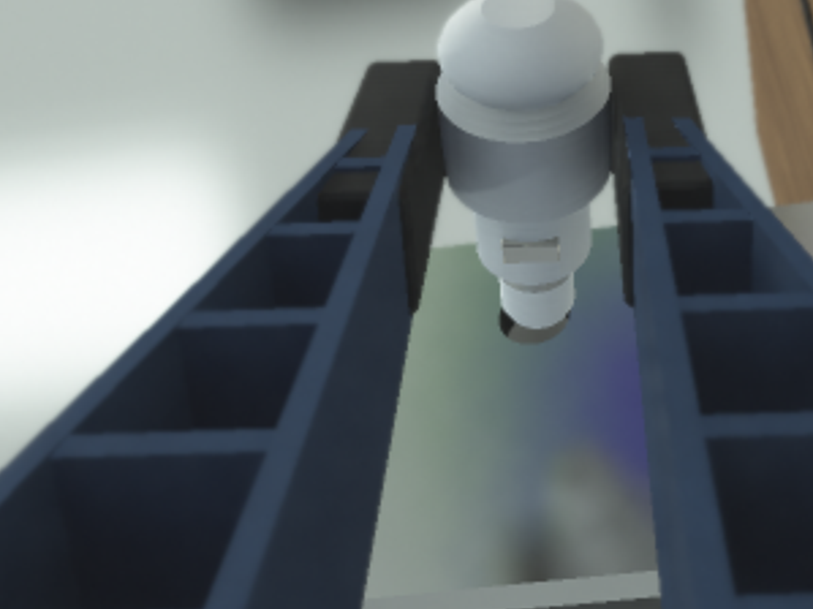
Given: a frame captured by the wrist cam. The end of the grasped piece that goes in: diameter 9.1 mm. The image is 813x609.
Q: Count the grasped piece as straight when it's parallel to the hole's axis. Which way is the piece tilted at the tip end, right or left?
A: Left
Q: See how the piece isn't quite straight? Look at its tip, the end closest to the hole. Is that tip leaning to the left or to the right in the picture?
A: Left
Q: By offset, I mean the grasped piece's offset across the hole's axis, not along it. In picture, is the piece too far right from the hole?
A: Yes
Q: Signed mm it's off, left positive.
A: -0.9 mm
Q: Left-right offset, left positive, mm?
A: -0.9 mm
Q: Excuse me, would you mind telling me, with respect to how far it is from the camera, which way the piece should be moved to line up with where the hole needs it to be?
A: Farther from the camera
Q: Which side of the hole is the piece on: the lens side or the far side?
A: the lens side
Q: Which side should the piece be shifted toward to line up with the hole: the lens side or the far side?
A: the far side
